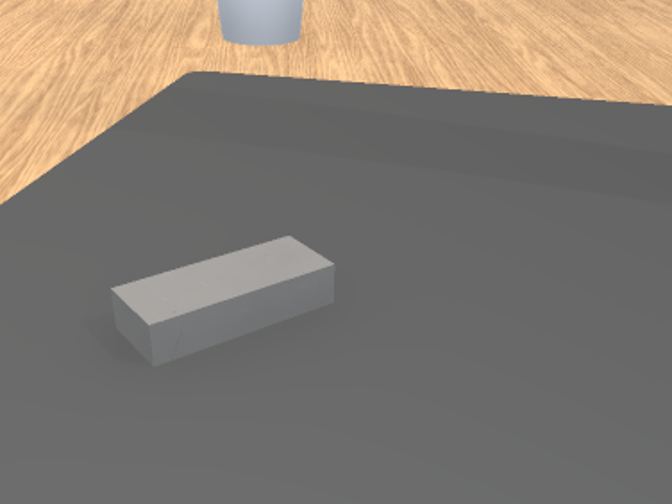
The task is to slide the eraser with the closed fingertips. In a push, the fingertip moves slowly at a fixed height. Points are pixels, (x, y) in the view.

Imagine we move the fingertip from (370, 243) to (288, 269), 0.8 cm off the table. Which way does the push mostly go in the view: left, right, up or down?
left

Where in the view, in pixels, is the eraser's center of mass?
(227, 295)

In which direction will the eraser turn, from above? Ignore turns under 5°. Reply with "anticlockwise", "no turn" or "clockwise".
no turn
